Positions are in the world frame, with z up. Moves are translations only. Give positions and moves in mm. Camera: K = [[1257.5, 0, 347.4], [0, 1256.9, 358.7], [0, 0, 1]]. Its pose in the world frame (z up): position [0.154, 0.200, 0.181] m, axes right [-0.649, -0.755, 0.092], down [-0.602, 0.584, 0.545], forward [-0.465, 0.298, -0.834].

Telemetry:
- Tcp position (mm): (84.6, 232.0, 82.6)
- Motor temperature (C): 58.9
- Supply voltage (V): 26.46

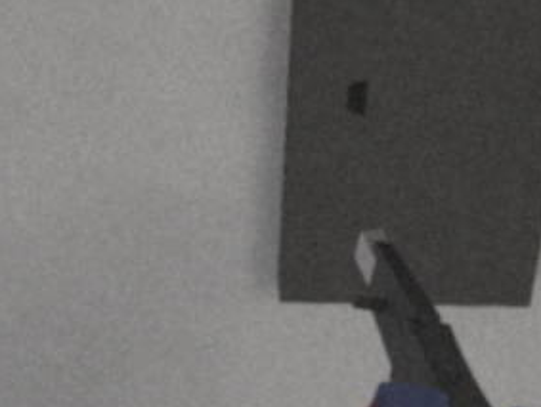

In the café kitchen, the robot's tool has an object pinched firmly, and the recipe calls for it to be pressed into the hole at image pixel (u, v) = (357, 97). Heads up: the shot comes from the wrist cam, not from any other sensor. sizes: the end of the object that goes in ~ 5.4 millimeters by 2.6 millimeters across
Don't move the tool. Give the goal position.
(84.6, 232.0, 82.6)
